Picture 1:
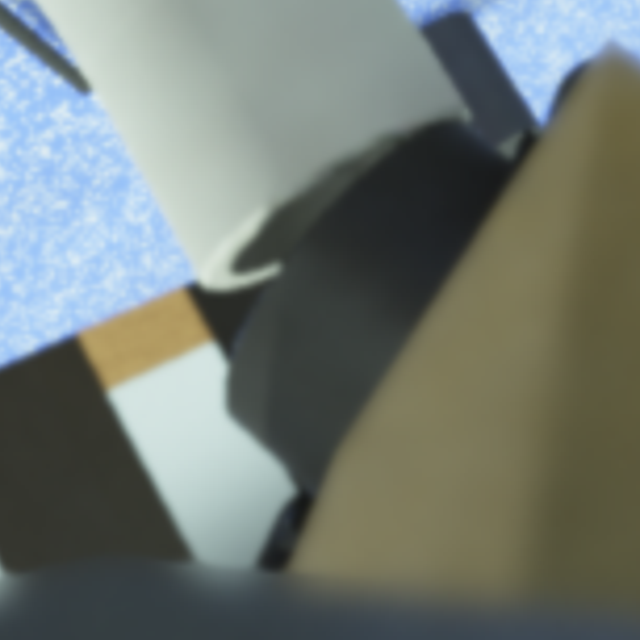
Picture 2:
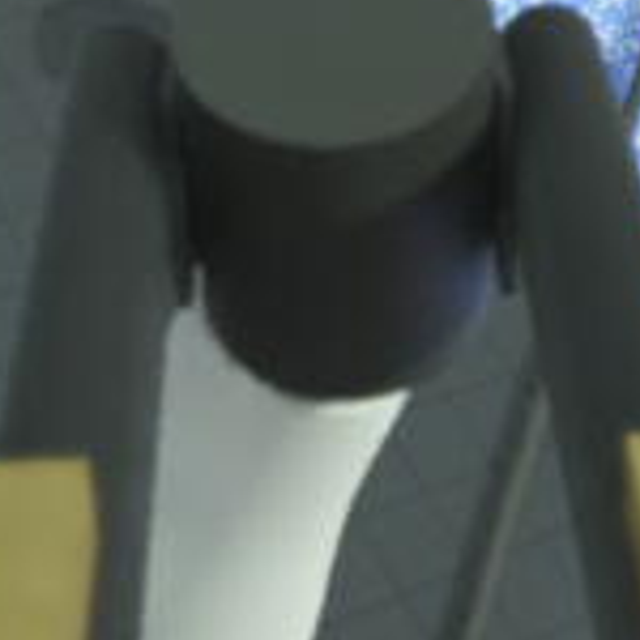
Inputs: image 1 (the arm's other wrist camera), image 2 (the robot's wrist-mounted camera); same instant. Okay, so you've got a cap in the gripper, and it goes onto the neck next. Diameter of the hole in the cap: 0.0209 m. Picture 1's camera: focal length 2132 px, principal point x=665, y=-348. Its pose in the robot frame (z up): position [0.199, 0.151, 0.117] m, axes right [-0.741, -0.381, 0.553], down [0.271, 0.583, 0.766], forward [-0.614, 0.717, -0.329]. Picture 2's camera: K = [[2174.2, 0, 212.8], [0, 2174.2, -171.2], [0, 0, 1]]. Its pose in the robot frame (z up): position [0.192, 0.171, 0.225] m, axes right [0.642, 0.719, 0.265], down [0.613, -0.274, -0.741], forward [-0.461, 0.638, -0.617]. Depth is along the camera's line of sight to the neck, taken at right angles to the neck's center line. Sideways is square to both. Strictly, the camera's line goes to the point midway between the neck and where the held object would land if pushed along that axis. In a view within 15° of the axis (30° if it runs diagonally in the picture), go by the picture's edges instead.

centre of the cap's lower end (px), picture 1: x=352, y=268
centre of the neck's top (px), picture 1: x=341, y=202
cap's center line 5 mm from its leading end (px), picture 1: x=408, y=316
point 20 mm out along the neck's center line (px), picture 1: x=501, y=472
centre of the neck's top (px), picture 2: x=313, y=306
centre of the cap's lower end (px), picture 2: x=345, y=282
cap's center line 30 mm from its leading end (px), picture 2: x=331, y=27
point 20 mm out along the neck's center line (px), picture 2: x=388, y=150
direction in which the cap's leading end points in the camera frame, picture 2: [0.08, 0.76, 0.65]
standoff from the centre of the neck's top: 4 mm
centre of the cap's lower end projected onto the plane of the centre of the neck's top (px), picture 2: x=331, y=312
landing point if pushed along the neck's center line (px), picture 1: x=321, y=216
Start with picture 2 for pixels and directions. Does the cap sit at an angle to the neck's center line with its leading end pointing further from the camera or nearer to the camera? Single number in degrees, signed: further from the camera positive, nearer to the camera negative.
9
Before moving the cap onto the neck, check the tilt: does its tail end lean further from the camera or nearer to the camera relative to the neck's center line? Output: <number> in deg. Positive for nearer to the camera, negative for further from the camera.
9
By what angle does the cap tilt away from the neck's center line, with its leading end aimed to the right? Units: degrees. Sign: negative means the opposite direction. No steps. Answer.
18
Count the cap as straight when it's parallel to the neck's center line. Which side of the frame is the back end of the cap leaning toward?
Left
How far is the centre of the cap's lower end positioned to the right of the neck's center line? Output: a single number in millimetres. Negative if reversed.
2
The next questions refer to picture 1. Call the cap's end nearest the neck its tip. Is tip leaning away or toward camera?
away
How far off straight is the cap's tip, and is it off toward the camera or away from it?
9°, away from the camera
